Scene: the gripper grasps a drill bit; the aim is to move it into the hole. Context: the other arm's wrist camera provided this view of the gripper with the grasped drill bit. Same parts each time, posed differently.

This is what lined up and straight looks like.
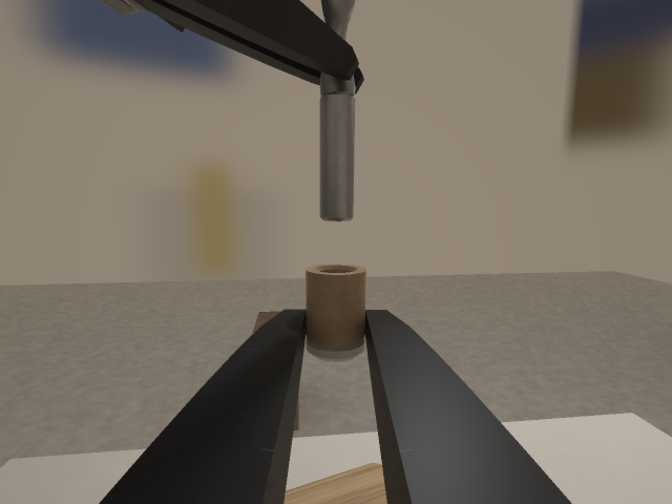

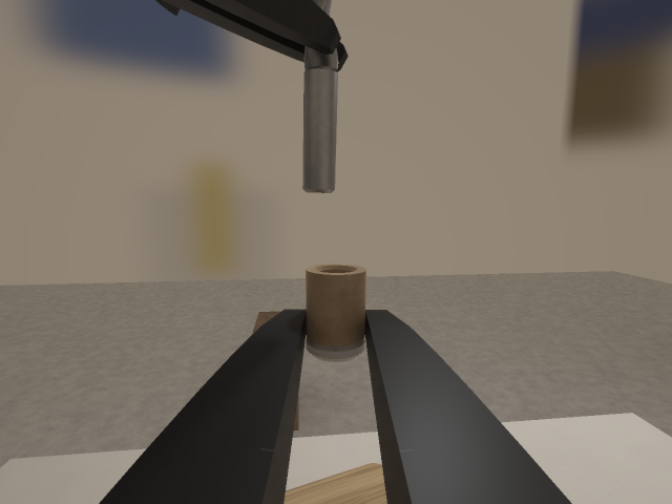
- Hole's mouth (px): (336, 268)
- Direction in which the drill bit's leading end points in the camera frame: [-0.03, 0.98, 0.18]

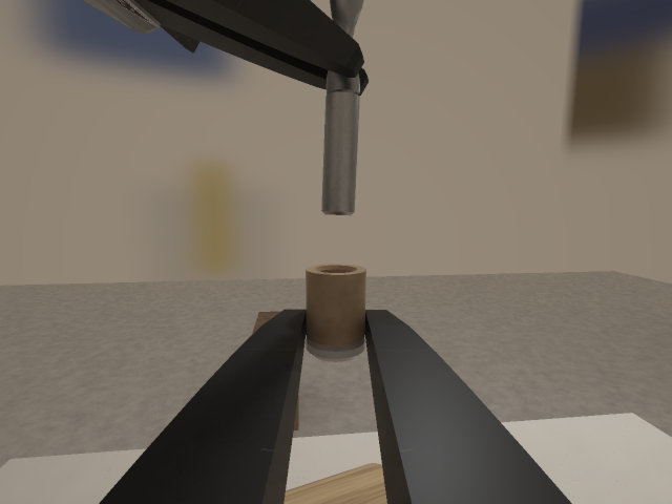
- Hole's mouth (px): (336, 268)
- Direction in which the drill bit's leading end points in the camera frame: [-0.04, 0.99, 0.11]

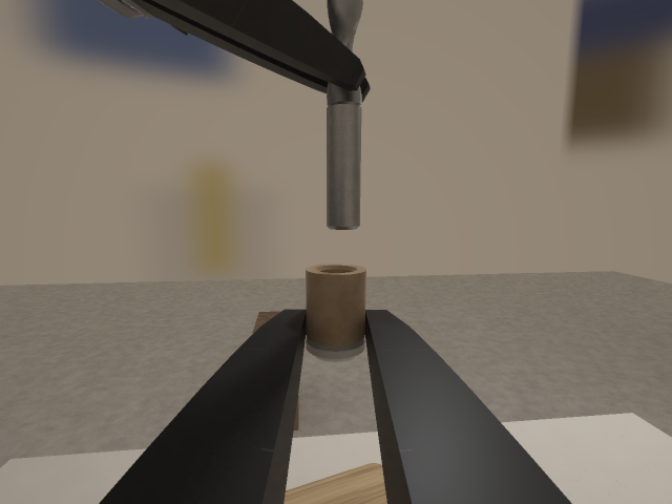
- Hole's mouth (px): (336, 268)
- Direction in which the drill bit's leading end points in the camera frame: [-0.01, 0.99, 0.13]

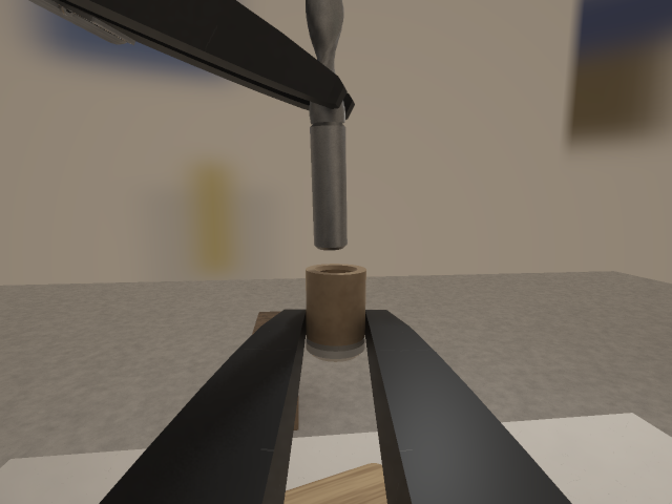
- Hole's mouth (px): (336, 268)
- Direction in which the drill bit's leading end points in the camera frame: [0.02, 0.97, 0.24]

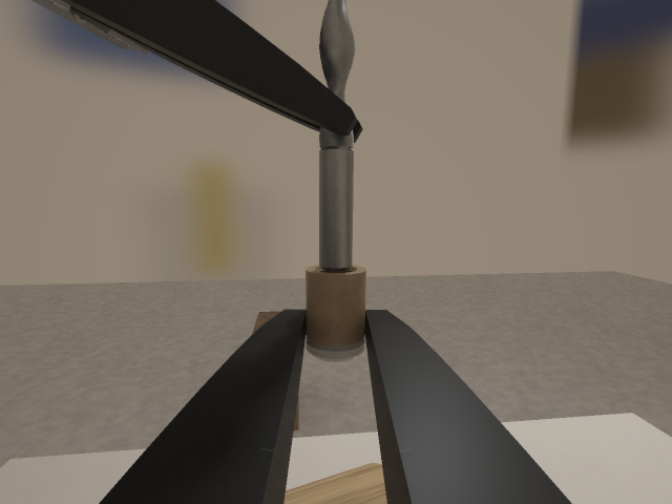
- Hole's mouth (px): (336, 268)
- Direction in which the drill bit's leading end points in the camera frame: [-0.01, 0.99, 0.14]
